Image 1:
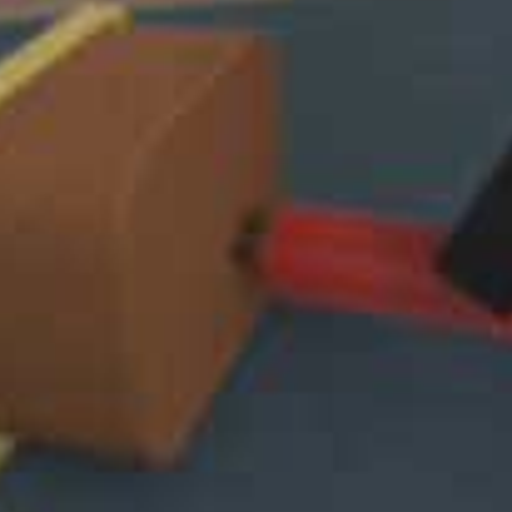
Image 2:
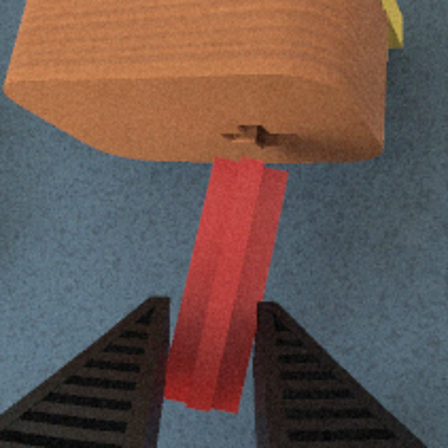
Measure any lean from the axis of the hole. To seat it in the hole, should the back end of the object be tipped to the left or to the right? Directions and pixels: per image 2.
right
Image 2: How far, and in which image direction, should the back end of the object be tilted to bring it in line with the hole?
5° to the right
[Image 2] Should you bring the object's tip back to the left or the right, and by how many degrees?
The left, 5°
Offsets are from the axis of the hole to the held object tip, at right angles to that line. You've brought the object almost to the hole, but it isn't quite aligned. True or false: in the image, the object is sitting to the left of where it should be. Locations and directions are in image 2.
True
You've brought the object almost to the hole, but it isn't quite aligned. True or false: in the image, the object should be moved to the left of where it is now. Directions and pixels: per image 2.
False
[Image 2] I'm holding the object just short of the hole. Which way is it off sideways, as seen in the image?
Left.
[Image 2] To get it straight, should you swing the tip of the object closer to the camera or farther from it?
farther
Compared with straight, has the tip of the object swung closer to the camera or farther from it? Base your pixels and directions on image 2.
closer
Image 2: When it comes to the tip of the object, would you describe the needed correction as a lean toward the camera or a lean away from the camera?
Away
